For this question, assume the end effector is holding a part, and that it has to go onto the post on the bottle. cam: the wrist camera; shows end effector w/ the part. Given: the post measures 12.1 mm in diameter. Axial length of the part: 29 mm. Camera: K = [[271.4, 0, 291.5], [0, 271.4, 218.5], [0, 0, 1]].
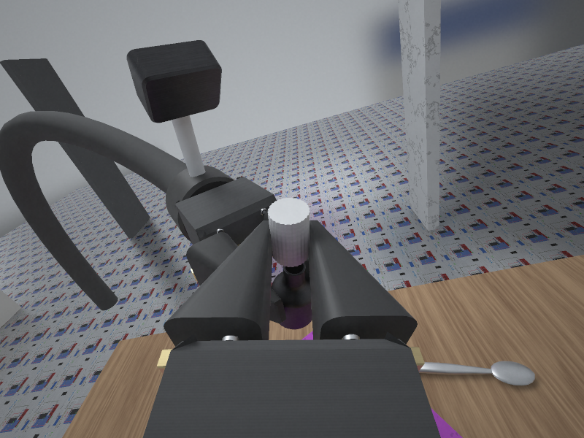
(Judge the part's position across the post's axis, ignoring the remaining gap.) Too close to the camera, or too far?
Too far.
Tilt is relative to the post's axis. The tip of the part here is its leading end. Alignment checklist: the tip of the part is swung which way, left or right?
right
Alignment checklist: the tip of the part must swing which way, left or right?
left
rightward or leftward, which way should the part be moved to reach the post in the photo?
rightward
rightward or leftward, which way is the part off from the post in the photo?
leftward
